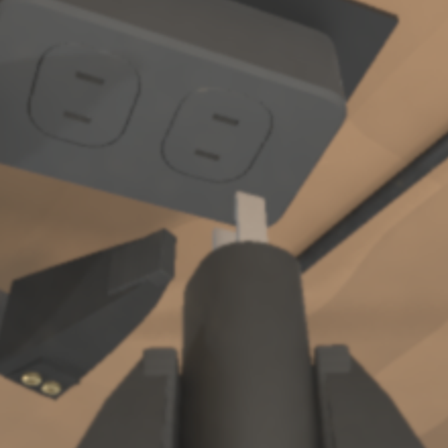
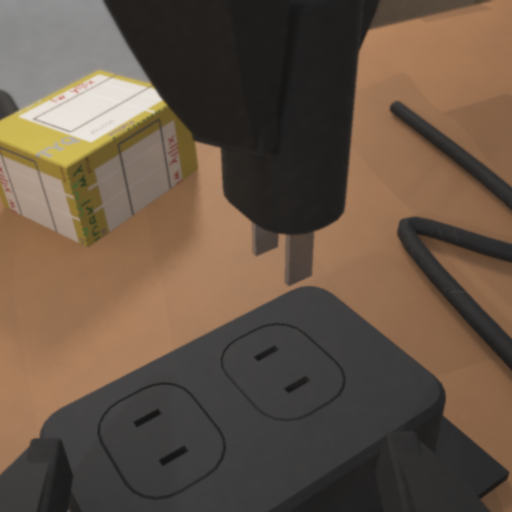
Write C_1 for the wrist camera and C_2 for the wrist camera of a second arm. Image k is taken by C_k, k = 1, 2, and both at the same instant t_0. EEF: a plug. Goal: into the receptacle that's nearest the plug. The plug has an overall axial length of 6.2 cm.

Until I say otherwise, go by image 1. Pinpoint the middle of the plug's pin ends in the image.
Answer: (237, 213)
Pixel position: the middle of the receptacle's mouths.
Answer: (216, 137)
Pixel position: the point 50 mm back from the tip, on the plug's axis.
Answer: (247, 432)
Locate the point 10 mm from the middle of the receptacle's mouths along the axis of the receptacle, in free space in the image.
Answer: (215, 164)
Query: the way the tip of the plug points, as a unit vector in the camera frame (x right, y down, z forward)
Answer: [-0.02, -0.70, 0.71]
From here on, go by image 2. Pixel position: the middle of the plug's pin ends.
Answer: (281, 265)
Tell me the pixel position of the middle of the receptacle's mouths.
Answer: (281, 368)
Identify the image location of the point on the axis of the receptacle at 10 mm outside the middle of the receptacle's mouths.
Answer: (280, 340)
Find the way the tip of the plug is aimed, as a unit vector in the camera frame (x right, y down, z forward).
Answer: [0.07, 0.77, 0.63]
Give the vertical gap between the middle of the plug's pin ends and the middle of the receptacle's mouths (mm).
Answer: 28.4 mm
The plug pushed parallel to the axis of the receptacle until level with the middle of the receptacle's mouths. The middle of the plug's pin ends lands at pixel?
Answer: (284, 351)
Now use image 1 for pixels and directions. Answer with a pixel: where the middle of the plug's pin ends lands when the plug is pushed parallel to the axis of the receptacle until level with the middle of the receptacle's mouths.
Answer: (236, 131)
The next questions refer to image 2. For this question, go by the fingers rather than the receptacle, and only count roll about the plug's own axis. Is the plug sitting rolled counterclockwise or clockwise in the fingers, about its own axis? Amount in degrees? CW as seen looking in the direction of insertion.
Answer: Clockwise, 24°
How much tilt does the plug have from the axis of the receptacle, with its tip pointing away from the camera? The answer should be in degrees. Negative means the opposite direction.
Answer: 0
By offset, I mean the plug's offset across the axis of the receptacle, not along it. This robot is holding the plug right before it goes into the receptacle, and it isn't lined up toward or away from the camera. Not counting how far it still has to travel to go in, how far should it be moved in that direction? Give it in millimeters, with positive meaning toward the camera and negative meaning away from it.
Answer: +5.5 mm
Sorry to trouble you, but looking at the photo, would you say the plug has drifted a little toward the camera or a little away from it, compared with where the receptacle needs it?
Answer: away
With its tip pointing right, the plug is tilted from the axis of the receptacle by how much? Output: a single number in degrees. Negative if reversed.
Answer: -2
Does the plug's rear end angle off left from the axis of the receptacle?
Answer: No
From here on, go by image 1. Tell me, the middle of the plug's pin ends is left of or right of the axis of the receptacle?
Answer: Right
